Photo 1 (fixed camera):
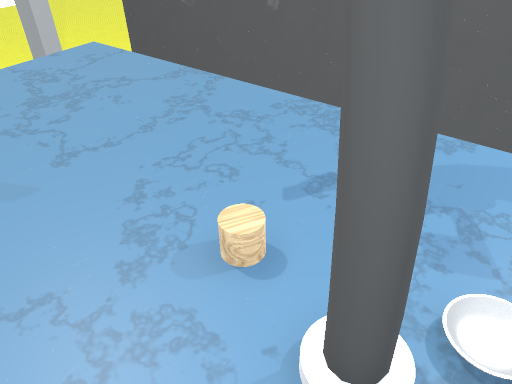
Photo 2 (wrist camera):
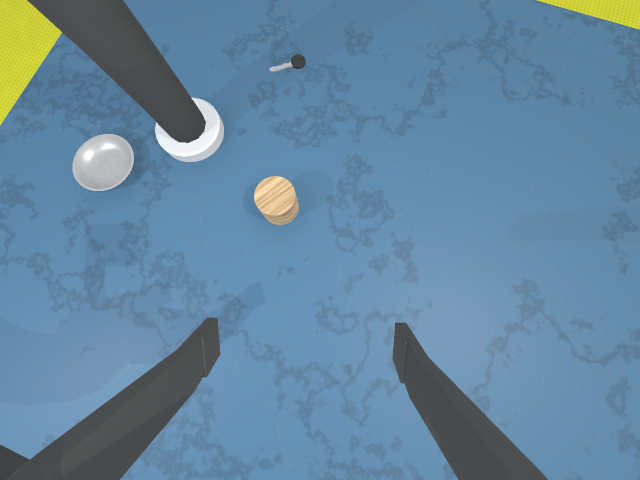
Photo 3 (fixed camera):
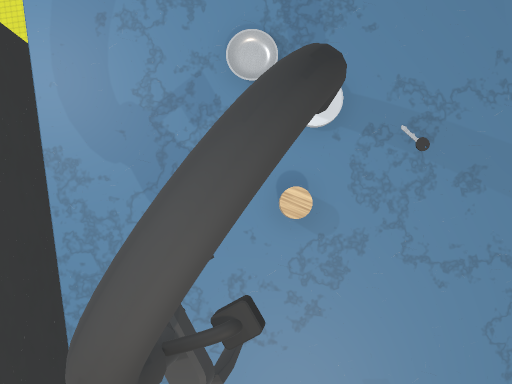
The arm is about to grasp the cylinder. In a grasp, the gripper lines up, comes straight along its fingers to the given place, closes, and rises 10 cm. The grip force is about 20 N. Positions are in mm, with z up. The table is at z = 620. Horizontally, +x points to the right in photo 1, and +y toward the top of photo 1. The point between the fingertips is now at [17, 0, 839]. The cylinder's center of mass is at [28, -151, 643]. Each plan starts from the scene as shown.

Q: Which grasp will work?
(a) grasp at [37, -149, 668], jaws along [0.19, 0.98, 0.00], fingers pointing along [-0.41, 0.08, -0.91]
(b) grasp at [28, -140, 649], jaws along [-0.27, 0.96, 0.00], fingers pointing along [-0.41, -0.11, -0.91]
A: (b)

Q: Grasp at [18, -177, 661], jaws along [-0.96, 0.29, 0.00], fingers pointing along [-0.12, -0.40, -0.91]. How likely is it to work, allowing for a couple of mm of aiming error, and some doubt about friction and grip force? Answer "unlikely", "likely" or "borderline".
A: unlikely

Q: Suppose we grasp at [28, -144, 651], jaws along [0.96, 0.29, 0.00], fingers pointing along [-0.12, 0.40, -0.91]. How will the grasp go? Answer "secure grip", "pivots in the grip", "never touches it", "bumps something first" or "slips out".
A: secure grip
